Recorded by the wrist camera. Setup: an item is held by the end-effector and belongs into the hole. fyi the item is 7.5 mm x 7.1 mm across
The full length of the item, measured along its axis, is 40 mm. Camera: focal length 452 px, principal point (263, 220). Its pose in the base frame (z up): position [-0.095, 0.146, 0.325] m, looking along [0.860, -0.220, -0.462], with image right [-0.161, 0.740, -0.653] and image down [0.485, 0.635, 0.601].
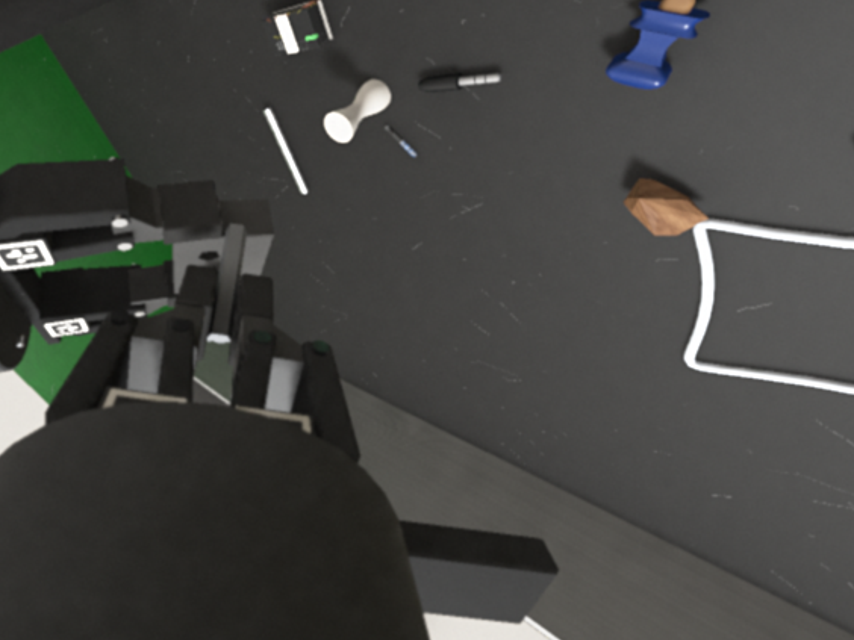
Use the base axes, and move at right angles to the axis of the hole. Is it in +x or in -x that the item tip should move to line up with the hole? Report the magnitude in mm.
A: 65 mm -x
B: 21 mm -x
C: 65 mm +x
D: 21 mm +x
D

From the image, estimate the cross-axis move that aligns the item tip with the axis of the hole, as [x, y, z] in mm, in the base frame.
[21.5, -4.8, 7.2]
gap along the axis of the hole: 1 mm

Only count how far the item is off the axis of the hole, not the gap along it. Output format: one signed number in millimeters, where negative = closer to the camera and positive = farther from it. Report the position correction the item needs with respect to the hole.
20

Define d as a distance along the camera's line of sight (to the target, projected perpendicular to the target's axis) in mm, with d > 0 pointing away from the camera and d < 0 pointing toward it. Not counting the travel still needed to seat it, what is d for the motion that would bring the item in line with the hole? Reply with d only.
20
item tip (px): (236, 229)

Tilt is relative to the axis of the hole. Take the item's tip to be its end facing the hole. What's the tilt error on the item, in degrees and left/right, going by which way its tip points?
13.4° right

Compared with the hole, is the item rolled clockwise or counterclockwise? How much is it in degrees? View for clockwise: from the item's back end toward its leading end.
Can't tell exactly from this view: probably between 23.0° clockwise and 11.0° counterclockwise. I'd look again from closer, or from another side.
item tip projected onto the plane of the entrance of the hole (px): (236, 226)
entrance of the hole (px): (209, 256)
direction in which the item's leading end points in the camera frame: [0.10, -0.81, 0.57]

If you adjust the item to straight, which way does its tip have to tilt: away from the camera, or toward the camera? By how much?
Toward the camera, 3.3 degrees

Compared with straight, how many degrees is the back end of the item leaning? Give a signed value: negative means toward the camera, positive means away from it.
-3.3°

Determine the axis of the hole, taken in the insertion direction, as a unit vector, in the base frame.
[0.06, -0.75, -0.66]
